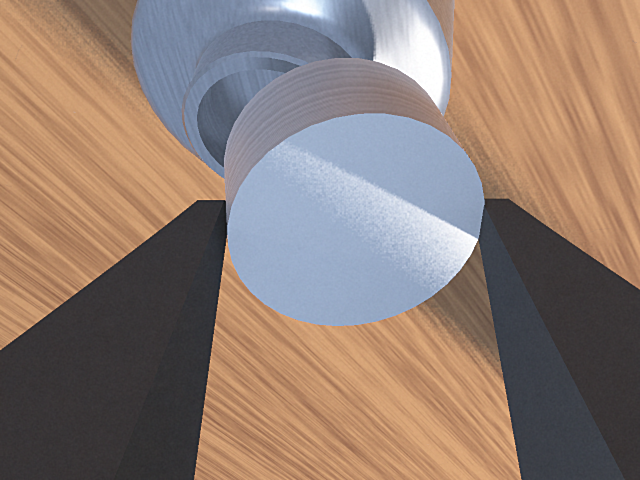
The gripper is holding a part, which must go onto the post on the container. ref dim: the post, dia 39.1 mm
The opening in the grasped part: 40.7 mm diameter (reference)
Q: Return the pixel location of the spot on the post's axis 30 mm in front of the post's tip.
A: [238, 241]
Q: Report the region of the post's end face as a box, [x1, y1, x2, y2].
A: [184, 57, 360, 197]
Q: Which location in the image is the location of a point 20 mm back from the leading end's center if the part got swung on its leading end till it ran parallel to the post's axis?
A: [321, 242]
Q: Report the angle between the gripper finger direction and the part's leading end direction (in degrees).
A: 9 degrees
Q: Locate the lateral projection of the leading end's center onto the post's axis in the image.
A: [261, 166]
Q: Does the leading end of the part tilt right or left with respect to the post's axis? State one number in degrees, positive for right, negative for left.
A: -14
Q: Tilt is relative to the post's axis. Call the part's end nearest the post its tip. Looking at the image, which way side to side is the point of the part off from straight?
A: Left
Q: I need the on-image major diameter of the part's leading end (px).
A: 226 px
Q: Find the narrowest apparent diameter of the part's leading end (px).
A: 192 px
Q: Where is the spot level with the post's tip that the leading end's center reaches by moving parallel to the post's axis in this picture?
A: [343, 132]
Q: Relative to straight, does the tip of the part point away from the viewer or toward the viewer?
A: away
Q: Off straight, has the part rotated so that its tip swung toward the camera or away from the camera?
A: Away from the camera
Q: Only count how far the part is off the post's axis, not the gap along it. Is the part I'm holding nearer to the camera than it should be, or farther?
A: It's nearer than it should be.
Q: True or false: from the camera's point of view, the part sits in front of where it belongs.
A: True
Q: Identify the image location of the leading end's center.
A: [337, 165]
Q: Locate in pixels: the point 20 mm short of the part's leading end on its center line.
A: [355, 224]
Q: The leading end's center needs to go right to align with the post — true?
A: No
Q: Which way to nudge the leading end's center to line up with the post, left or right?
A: Left
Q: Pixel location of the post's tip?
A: [271, 134]
